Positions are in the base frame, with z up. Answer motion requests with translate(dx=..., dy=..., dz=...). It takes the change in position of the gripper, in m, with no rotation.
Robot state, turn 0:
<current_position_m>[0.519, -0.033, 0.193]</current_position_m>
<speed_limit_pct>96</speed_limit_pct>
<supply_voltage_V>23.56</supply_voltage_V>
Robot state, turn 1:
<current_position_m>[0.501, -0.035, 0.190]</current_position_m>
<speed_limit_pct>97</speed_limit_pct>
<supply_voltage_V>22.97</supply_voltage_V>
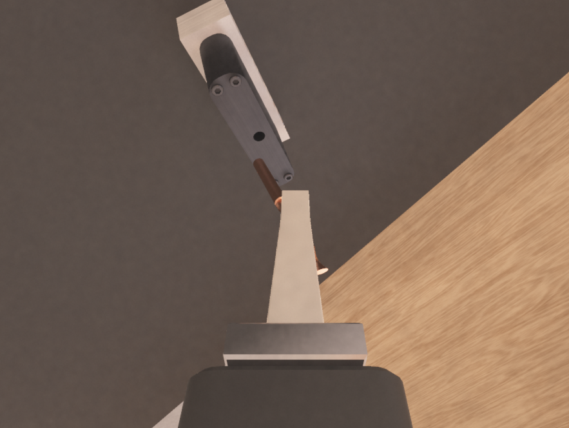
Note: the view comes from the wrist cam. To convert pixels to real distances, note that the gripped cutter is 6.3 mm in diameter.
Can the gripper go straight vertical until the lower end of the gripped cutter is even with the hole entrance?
translate(dx=0.000, dy=0.000, dz=-0.020)
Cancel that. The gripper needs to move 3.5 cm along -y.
translate(dx=0.000, dy=-0.035, dz=0.000)
